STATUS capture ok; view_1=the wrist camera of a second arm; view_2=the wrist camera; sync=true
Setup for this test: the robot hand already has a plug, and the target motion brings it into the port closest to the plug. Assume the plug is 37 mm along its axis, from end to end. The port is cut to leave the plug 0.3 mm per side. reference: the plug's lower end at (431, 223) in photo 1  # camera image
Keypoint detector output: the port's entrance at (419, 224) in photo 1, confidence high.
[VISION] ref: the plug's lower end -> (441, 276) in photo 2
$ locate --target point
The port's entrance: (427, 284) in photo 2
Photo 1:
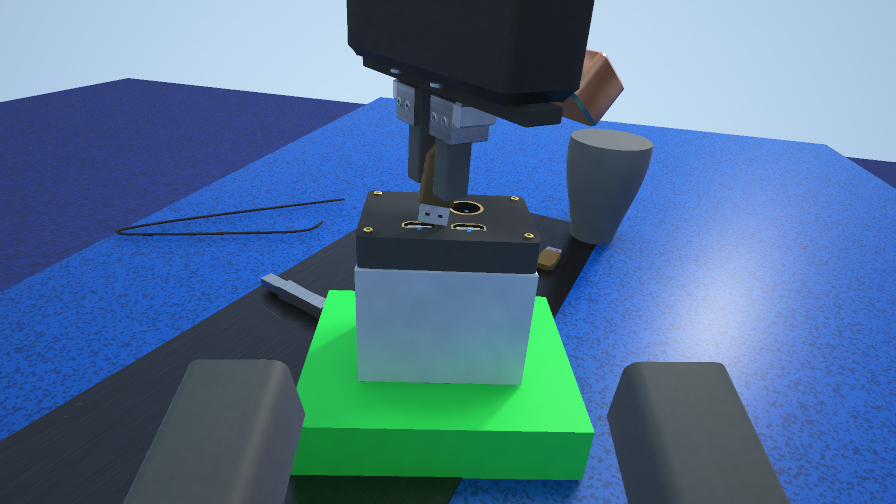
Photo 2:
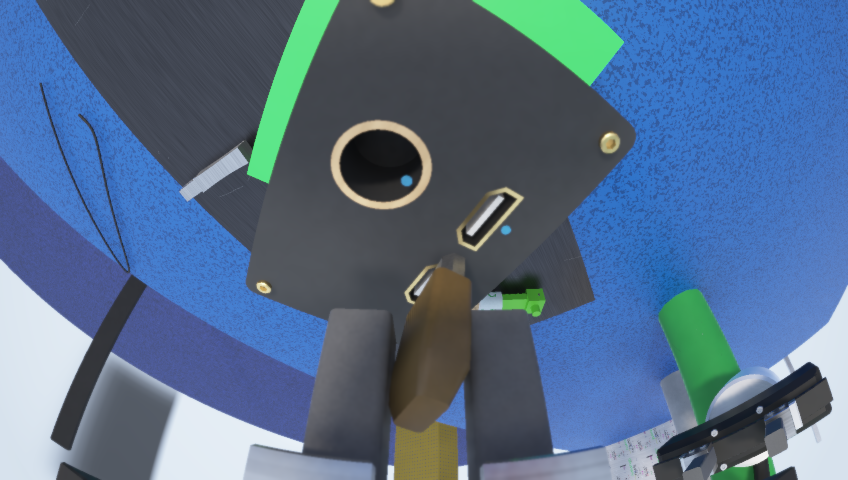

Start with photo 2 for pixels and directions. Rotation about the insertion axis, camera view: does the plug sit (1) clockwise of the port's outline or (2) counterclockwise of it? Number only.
2
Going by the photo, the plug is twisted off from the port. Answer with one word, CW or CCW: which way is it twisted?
CCW
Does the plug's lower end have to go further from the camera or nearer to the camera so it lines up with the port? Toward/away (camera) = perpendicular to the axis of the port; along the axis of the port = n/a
further
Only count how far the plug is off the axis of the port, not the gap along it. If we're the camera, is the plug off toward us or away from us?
toward us
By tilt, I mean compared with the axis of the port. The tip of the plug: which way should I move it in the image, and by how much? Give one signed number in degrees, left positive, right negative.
6°
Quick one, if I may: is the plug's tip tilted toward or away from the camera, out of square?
Away
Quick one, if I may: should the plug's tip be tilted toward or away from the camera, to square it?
Toward
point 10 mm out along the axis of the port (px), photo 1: (420, 205)
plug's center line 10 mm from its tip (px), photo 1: (435, 202)
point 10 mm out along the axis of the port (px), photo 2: (427, 319)
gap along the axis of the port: 1 mm
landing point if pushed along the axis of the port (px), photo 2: (441, 271)
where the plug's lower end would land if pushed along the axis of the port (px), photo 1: (431, 225)
